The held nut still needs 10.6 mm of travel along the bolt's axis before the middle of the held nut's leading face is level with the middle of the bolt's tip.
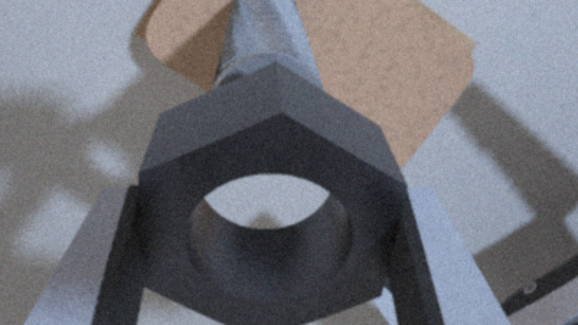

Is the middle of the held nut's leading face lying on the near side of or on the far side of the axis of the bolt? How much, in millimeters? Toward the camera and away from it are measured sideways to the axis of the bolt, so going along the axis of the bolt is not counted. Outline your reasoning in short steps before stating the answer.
Leading end at (266, 174), bolt at (267, 109)
Gap along the axis ≈ 10.6 mm
Pushed straight on, it lands at (265, 144)
Its miss has a component of 34.9 px to the far side
Scale that way ≈ 5.45 px/mm
Offset = 34.9 / 5.45 = 6.4 mm
So: Far side, 6.4 mm
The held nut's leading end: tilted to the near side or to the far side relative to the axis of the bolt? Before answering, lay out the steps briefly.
If it were straight, the held nut would be seen about 29° from end-on
It's seen about 32° from end-on
Its back end leans 32 - 29 = 3° to the far side, so its leading end points to the near side
So: Near side
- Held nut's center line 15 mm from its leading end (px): (268, 234)
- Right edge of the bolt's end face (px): (322, 108)
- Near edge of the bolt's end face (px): (266, 57)
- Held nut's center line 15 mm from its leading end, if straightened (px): (267, 229)
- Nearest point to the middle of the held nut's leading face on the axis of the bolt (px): (268, 136)
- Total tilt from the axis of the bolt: 3°
